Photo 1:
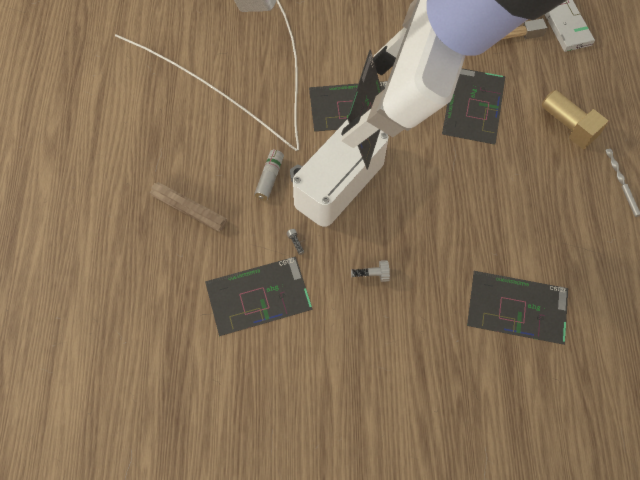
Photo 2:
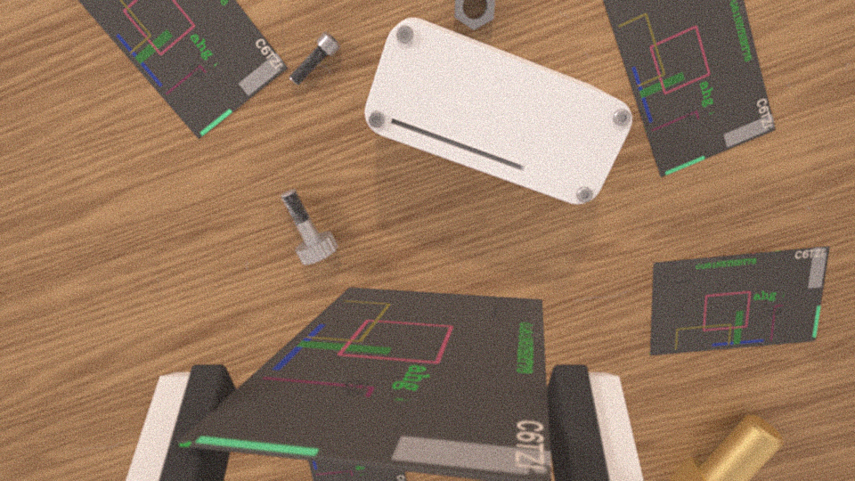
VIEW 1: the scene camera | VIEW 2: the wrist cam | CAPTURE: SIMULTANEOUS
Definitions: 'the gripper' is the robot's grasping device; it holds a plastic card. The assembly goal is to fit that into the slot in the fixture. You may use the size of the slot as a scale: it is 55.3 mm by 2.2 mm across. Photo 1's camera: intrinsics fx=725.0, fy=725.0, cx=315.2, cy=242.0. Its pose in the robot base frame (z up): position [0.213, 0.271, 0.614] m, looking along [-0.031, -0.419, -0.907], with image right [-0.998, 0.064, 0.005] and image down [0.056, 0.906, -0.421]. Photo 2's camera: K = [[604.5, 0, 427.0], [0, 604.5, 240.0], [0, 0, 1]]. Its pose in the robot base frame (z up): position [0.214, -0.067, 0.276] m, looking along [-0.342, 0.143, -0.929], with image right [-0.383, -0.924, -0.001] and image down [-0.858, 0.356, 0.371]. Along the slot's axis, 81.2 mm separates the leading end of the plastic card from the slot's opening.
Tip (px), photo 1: (377, 139)
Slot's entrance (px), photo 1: (347, 174)
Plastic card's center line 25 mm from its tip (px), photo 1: (372, 124)
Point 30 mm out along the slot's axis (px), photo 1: (348, 157)
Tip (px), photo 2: (443, 294)
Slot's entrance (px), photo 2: (458, 145)
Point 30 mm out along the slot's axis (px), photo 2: (462, 164)
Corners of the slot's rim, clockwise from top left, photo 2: (392, 118), (524, 166), (522, 171), (391, 123)
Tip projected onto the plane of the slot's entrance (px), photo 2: (438, 202)
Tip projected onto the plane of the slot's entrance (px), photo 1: (369, 189)

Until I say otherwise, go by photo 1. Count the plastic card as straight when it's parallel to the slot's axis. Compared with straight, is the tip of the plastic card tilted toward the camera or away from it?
The tip is tilted 8° away from the camera.

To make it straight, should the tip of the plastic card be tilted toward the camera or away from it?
The tip should be tilted 8° toward the camera.

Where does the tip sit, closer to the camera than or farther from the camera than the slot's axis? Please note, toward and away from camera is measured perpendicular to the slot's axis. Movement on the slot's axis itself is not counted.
Closer

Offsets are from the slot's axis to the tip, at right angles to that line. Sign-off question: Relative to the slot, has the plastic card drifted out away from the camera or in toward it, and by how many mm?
In toward the camera, 12.2 mm

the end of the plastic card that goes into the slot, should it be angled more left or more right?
left

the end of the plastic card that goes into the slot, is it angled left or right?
right

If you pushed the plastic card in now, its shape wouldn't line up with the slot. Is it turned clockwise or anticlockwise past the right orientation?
It's turned anticlockwise past it.

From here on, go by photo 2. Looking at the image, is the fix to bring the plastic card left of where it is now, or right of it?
The fix is to bring it right.

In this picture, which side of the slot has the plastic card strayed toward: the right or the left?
It has strayed toward the left.
